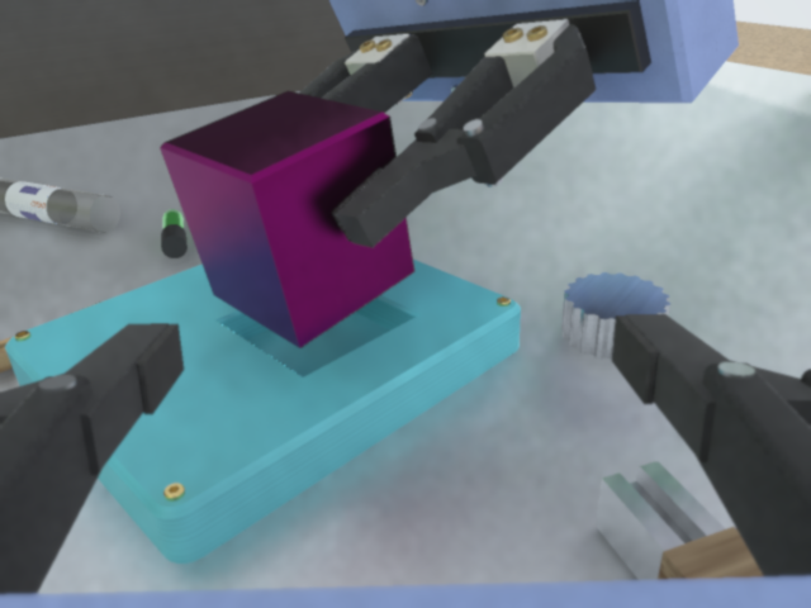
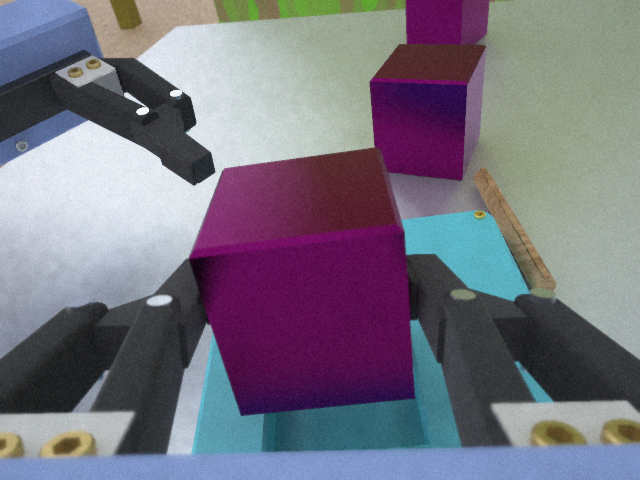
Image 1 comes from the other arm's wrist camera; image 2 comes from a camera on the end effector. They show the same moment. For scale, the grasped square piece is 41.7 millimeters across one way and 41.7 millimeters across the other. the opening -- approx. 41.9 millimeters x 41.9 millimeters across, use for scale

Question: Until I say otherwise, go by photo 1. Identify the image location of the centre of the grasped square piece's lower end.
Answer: (313, 287)

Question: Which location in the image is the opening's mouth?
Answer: (317, 317)

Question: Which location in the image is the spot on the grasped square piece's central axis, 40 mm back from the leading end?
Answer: (280, 157)

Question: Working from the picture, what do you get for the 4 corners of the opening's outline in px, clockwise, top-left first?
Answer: (219, 319), (328, 272), (416, 314), (303, 374)

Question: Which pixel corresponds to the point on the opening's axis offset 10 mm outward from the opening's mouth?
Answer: (314, 287)

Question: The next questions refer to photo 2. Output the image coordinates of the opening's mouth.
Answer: (341, 379)

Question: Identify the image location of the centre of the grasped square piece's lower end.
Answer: (326, 349)

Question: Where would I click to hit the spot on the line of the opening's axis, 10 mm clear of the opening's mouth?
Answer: (337, 358)

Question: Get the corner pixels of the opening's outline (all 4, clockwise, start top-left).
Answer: (272, 331), (404, 316), (429, 442), (264, 457)

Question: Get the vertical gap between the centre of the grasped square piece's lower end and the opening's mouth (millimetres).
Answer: 11.9 mm

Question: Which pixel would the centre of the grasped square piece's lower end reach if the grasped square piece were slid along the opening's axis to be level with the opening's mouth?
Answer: (331, 375)

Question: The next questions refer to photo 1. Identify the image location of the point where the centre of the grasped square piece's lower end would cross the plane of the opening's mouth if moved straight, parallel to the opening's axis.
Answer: (318, 322)

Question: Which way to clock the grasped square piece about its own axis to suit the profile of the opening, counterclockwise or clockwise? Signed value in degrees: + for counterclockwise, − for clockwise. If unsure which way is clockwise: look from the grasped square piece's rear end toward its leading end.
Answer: 0

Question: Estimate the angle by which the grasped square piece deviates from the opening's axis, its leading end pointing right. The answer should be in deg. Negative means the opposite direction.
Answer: 7

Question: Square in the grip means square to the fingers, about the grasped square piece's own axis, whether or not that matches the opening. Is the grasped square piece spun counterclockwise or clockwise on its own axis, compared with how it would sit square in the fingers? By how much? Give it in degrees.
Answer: clockwise, 1°

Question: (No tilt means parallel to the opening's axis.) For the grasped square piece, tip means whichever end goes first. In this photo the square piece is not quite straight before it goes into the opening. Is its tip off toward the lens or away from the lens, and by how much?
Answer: Away from the lens, 5°

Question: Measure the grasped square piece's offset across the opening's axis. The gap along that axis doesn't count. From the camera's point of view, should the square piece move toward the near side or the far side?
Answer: Toward the far side.

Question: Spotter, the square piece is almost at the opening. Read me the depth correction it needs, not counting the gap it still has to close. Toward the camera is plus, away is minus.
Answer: -3.3 mm

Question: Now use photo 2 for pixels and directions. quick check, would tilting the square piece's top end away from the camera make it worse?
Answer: yes

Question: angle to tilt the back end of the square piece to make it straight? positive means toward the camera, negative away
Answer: +8°
